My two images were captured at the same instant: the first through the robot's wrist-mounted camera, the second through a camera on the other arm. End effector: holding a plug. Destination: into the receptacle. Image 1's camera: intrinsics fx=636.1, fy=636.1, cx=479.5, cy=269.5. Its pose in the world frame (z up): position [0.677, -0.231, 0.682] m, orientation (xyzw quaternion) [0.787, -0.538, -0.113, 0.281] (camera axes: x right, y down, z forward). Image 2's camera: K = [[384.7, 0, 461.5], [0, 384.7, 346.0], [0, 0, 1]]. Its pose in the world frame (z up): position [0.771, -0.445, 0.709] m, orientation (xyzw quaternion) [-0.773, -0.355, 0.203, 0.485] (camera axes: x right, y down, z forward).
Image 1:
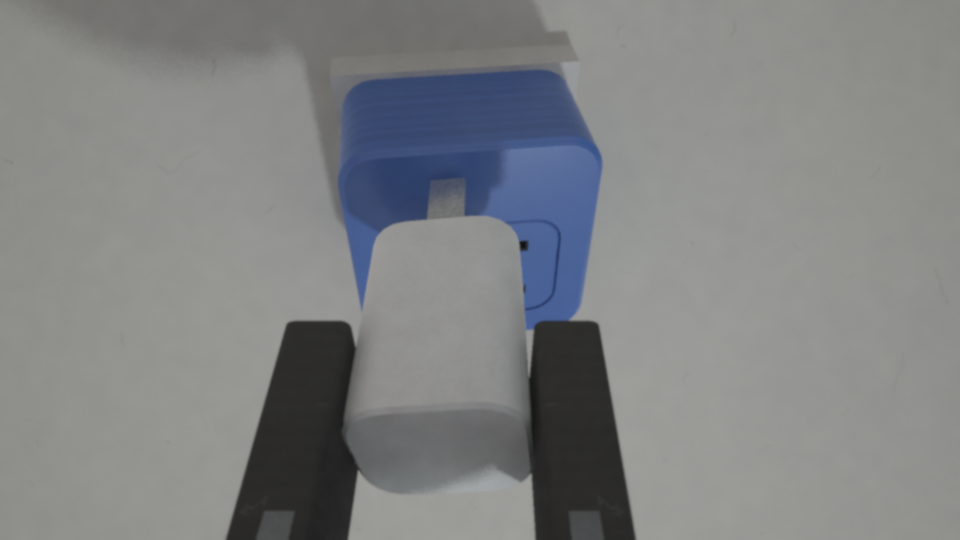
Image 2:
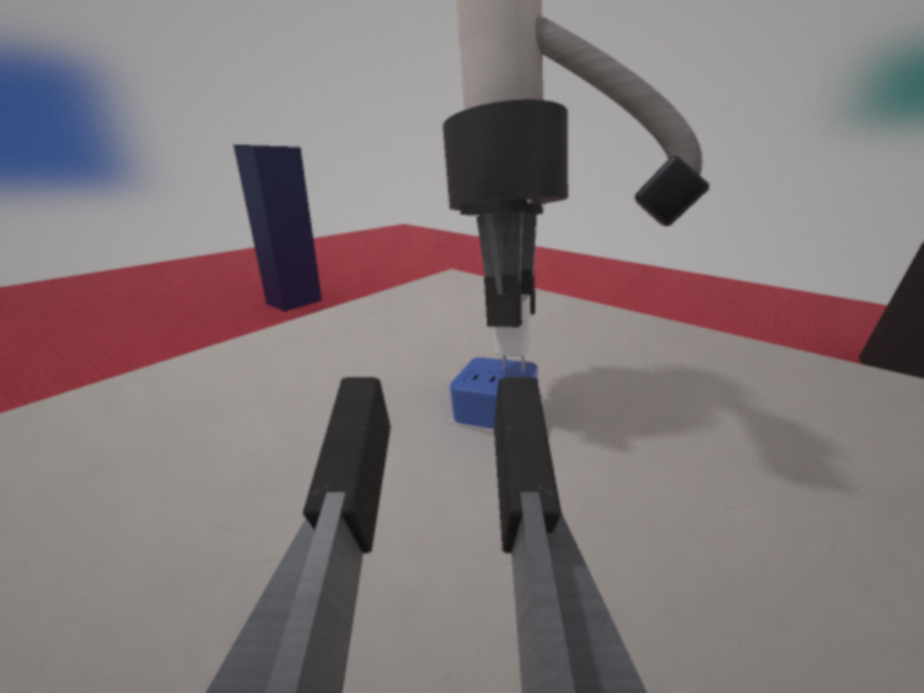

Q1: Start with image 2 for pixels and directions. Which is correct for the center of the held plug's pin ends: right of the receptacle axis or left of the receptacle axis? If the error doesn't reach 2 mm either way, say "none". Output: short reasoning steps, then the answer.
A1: Tip at [514, 372], receptacle at [484, 378]
Gap along the axis ≈ 0.6 mm
Pushed straight in, it lands at [514, 373]
Its miss has a component of 30.6 px right
Scale that way ≈ 1.46 px/mm
Offset = 30.6 / 1.46 = 21.0 mm
Answer: Right

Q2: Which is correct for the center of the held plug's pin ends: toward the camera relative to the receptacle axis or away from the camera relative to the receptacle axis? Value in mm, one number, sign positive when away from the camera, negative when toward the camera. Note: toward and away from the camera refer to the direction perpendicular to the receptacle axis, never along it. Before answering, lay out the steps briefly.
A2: Image 2: tip at [514, 372], receptacle at [484, 378]
Image 1: tip at [453, 207], receptacle at [509, 269]
Let g be the gap along the axis, d the offset away from image 2's camera, and s the offset to the right in image 2
s ≈ 21.0 mm
In image 2 it looks 2.1 mm out along the axis: 0.88 g + 0.47 d - 0.02 s = 2.1
In image 1 it looks -7.7 mm across the axis (right is positive): -0.99 d - 0.16 s = -7.7
Solving: g = 0.5 mm, d = 4.4 mm
Answer: 4.4

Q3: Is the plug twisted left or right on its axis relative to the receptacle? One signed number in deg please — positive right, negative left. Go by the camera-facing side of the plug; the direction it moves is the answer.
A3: 6

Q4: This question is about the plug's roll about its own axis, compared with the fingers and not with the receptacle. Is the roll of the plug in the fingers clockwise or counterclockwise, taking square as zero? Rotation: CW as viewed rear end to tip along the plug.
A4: Counterclockwise

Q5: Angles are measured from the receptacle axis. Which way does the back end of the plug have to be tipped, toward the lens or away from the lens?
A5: Toward the lens

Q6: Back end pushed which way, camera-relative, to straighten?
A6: Toward the camera.
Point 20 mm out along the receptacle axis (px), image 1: [525, 341]
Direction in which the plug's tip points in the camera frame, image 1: [0.00, -0.71, 0.71]
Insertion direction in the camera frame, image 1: [-0.13, -0.68, 0.72]
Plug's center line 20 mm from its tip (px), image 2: [513, 344]
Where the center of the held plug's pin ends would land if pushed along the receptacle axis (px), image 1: [452, 205]
